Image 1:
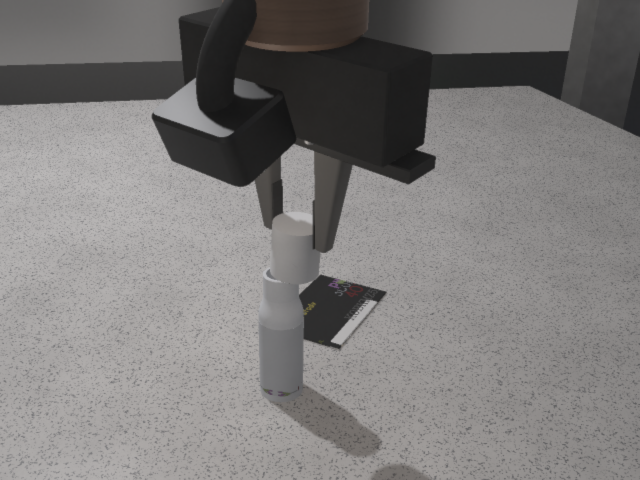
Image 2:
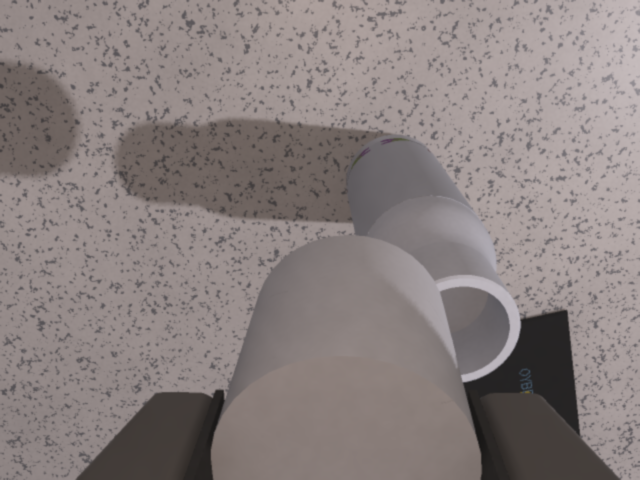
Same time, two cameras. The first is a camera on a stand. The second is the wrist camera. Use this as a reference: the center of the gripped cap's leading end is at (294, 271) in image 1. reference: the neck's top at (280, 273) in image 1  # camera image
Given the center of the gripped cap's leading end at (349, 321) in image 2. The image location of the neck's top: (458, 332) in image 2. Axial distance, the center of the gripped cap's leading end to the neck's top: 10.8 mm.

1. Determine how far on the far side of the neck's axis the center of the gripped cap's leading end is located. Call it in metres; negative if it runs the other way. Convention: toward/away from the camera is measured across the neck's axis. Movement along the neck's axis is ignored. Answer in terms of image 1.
-0.0179
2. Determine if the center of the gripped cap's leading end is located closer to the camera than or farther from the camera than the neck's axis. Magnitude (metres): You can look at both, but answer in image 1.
0.0179 m closer
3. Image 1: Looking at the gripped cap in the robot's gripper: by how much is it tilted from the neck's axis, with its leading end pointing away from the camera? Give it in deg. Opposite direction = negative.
+3.6
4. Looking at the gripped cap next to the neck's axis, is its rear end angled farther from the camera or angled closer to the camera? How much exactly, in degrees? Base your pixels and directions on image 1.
3.6 degrees closer
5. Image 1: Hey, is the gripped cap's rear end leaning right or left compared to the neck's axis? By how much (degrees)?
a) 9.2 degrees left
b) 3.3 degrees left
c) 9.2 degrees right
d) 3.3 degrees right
d
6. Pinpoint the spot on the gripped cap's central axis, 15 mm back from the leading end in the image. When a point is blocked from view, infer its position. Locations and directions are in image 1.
(296, 244)
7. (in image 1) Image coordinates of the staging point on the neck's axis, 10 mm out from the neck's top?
(280, 256)
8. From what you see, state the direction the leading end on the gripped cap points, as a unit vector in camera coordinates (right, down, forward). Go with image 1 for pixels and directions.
[-0.08, 0.87, 0.49]
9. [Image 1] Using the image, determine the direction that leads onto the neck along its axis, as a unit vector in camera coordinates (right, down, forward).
[-0.02, 0.90, 0.44]
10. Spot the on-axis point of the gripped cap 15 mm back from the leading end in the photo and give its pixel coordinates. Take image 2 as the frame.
(347, 393)
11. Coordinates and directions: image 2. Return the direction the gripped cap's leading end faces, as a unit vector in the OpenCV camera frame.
[0.06, -0.38, 0.92]
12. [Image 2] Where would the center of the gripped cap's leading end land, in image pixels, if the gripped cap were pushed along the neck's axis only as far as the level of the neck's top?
(344, 282)
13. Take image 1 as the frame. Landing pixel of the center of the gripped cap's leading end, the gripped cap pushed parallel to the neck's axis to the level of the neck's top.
(294, 290)
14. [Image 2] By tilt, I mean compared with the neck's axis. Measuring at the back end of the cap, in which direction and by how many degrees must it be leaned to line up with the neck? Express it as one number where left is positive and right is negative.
-4.5°
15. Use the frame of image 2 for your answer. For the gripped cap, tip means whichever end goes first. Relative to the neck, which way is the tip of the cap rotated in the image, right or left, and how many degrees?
Right, 4.5 degrees
